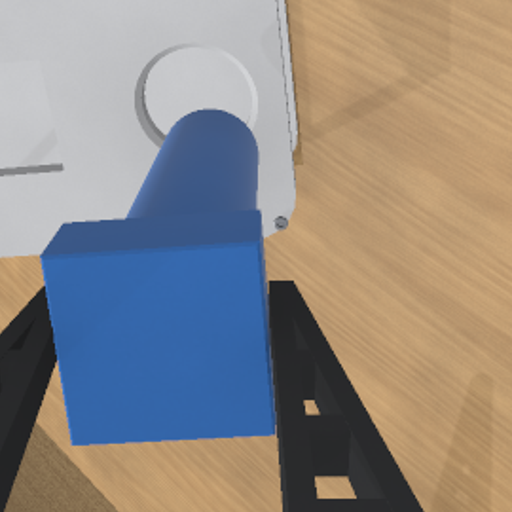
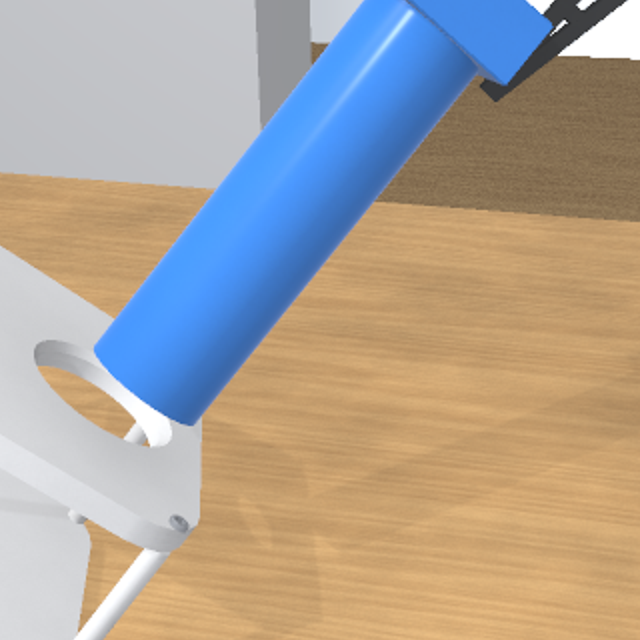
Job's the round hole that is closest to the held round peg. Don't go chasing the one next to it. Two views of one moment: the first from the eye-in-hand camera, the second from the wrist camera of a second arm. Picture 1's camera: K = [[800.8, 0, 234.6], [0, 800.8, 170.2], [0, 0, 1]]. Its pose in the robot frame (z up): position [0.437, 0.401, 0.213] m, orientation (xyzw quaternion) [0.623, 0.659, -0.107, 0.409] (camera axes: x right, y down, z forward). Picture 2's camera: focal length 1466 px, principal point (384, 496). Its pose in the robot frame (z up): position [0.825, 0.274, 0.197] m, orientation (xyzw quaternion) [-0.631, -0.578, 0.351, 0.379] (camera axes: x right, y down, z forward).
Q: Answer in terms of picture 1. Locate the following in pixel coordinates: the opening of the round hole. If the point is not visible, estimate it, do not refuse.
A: (195, 103)
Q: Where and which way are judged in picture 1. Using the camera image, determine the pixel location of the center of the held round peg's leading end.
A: (210, 155)
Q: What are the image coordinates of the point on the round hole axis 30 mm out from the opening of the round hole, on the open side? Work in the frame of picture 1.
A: (181, 141)
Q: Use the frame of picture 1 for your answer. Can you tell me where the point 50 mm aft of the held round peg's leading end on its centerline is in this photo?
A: (195, 214)
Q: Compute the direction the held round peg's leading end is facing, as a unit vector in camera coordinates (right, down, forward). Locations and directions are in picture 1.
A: [0.04, -0.28, 0.96]
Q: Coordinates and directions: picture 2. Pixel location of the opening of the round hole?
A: (104, 392)
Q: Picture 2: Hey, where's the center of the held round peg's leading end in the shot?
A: (145, 385)
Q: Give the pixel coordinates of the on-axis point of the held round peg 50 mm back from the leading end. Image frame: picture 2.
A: (287, 205)
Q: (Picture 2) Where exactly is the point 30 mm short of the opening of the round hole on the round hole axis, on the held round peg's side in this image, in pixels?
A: (178, 291)
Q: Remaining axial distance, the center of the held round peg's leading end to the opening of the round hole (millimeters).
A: 11.6 mm
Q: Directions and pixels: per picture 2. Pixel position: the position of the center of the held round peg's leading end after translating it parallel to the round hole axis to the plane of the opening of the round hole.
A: (116, 424)
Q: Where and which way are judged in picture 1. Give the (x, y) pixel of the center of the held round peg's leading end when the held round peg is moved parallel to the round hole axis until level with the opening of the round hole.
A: (214, 140)
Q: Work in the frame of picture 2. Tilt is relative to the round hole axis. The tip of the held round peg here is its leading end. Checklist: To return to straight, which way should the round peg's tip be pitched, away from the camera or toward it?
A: The tip should be pitched 7.8° away from the camera.
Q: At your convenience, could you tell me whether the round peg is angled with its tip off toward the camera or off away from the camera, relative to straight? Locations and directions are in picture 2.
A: Toward
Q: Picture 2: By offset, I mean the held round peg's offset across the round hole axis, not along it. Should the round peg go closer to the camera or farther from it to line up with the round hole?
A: Farther
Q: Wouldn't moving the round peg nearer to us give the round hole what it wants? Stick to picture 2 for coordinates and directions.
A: No
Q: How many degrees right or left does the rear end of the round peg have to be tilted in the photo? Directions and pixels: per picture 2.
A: 1.9° left.
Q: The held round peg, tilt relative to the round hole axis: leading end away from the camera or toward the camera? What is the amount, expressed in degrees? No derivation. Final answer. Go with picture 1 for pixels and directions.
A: Away, 8.0°
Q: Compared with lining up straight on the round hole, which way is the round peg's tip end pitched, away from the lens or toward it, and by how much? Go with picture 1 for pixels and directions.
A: Away from the lens, 8.0°
